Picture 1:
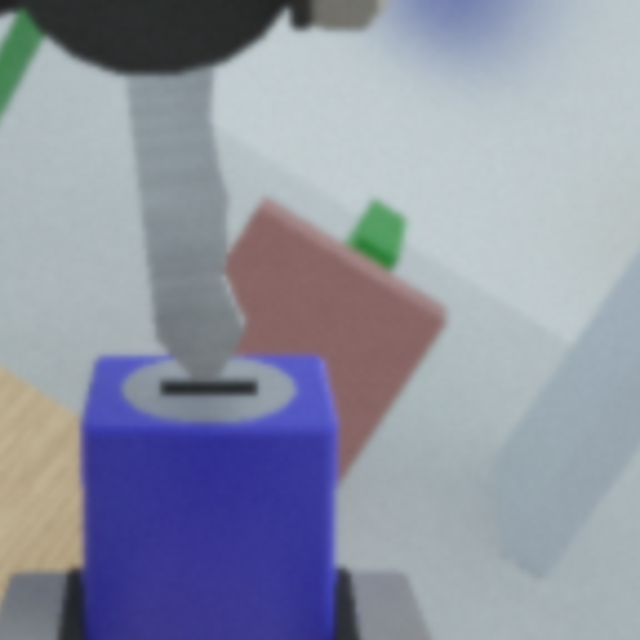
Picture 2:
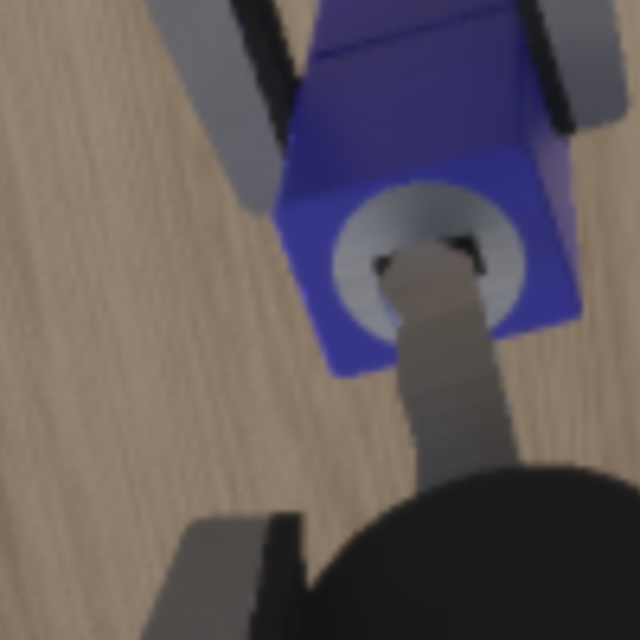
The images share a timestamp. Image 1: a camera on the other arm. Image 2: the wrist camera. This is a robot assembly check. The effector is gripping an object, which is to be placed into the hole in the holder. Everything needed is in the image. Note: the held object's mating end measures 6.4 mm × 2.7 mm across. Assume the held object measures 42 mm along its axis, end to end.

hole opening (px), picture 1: (208, 388)
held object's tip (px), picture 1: (208, 373)
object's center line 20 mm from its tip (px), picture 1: (175, 91)
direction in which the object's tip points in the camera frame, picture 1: [0.11, 0.99, 0.04]
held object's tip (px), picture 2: (420, 257)
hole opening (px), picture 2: (429, 266)
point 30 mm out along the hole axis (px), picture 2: (411, 572)
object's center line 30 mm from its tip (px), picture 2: (497, 628)
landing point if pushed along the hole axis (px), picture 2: (421, 243)
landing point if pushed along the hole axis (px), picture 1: (208, 398)

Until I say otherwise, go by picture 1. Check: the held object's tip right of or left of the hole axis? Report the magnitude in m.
left, 0.0001 m

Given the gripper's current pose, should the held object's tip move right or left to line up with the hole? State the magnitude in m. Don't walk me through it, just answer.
right, 0.0001 m

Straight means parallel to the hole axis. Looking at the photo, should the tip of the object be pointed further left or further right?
It should be pointed further left.

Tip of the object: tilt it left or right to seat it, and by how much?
Left by 7°

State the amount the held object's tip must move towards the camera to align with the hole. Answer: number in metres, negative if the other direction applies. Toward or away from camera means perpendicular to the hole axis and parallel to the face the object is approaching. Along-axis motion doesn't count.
-0.0018

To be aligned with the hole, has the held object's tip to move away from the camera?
yes

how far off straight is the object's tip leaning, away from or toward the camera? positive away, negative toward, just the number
-11°

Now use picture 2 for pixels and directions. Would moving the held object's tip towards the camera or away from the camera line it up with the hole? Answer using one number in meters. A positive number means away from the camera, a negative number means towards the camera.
0.0017

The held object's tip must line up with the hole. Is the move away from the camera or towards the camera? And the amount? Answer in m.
away, 0.0017 m
